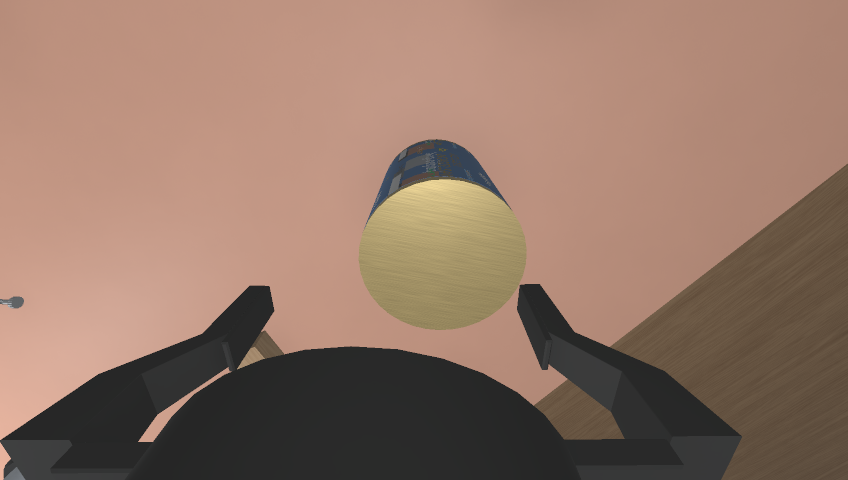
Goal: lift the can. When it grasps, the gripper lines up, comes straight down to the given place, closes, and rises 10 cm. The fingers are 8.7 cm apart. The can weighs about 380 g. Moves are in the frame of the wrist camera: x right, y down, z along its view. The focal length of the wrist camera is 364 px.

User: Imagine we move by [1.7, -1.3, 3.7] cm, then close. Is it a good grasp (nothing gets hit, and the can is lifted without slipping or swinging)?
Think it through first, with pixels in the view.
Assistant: Open fingertips: [343, 255] and [533, 254]
Their height above the table: 10.4 cm
Way in: clear.
The fingers overlap it by 0.6 cm from their tips.
Width at the pads: 7.3 cm
Once gripped, the pads press on it head-on.
Weight: about 380 g
Center of mass: [437, 218], 0.0 cm horizontally from the middle of where it's gripped
The pads can hold that.
Answer: Yes.

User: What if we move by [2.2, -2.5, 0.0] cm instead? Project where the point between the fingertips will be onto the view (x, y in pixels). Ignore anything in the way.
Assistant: [456, 227]

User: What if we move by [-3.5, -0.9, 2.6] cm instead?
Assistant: [318, 267]

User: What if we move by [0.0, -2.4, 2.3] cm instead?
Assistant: [399, 232]

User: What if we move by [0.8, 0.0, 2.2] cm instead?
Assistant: [417, 289]

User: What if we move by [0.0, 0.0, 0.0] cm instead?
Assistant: [395, 296]

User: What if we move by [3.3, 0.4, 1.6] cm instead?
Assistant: [480, 300]

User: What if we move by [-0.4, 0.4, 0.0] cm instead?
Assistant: [384, 308]
